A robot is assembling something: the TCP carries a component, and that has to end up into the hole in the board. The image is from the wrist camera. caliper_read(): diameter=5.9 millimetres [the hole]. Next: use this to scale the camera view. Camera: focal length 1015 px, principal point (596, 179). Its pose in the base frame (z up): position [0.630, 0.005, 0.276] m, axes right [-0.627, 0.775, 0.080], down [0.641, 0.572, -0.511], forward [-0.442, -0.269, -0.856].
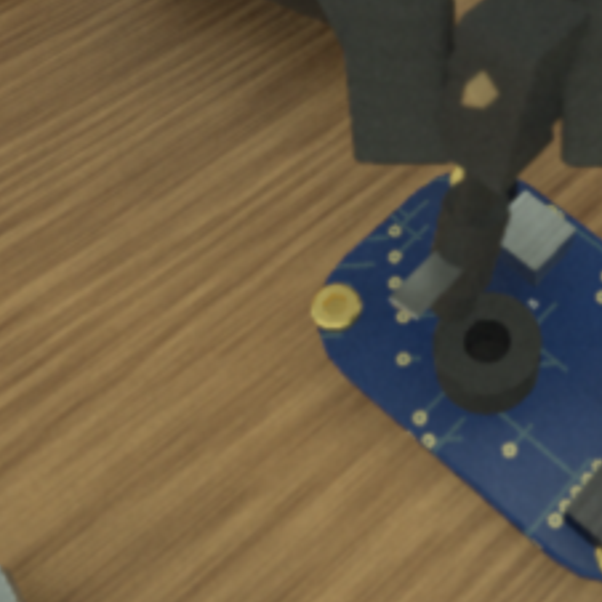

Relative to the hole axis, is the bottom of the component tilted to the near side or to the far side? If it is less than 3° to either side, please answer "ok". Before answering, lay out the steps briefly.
If it were straight, the component would be seen about 24° from end-on
It's seen about 33° from end-on
Its upper end leans 33 - 24 = 9° to the far side, so its bottom points to the near side
So: near side

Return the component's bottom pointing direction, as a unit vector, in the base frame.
[0.23, -0.03, -0.97]

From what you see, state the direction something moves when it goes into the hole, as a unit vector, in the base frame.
[0.00, 0.00, -1.00]

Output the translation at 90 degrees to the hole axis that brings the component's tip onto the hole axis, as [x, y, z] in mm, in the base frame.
[-0.4, 5.6, 0.0]

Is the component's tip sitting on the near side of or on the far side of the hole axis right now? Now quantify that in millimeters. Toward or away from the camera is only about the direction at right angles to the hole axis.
far side, 3.8 mm

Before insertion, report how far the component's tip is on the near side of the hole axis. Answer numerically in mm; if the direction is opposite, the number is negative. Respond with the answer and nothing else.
-3.8

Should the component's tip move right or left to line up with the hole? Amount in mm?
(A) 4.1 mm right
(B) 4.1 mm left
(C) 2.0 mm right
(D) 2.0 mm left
A

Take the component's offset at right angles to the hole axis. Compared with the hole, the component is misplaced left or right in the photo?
Left

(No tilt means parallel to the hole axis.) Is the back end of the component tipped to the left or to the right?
right

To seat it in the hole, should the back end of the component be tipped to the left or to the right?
left
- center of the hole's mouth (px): (487, 340)
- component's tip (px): (451, 303)
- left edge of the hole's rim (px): (463, 342)
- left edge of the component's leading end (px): (428, 302)
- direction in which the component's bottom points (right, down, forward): [-0.25, 0.63, 0.74]
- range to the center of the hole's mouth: 13.0 cm
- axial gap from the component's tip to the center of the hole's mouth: 3.9 mm
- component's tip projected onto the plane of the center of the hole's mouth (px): (452, 315)
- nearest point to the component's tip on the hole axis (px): (486, 328)
